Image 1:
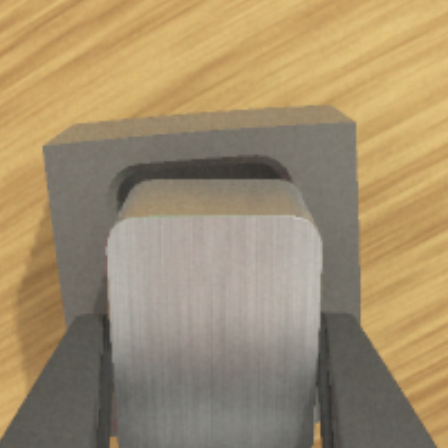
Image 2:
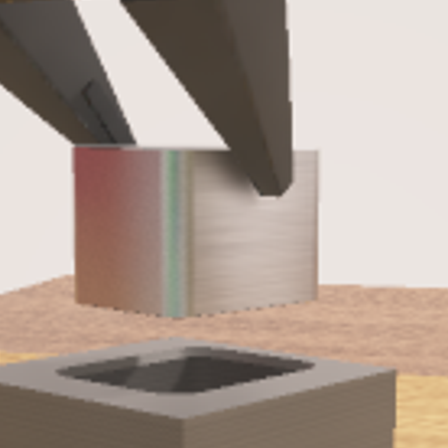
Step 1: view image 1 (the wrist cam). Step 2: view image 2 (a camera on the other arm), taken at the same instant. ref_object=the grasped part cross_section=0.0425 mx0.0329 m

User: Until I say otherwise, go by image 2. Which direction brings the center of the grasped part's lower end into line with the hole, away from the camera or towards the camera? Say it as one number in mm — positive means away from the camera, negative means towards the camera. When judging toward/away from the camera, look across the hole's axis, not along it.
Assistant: 0.7
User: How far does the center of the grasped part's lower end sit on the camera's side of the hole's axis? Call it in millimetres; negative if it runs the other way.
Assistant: 0.7
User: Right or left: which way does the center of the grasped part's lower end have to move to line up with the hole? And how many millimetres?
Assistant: 2.0 mm left
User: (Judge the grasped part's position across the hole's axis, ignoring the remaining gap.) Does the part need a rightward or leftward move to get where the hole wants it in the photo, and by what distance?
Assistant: Leftward, 2.0 mm
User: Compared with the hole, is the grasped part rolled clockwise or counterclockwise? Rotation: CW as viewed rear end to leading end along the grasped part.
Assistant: clockwise
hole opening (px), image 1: (206, 272)
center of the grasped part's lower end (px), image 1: (214, 288)
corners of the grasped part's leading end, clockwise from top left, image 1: (125, 180), (303, 179), (297, 389), (133, 390)
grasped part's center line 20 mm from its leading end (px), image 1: (214, 324)
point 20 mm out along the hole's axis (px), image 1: (204, 303)
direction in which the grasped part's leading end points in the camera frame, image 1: [-0.01, -0.39, 0.92]
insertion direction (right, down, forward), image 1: [-0.01, -0.38, 0.93]
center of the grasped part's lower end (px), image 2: (198, 301)
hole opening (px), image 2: (188, 368)
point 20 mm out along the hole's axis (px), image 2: (188, 271)
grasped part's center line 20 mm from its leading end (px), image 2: (198, 201)
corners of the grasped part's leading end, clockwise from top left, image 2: (64, 302), (215, 285), (327, 299), (177, 319)
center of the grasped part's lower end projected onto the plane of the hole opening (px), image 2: (197, 368)
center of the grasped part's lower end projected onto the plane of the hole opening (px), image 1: (215, 268)
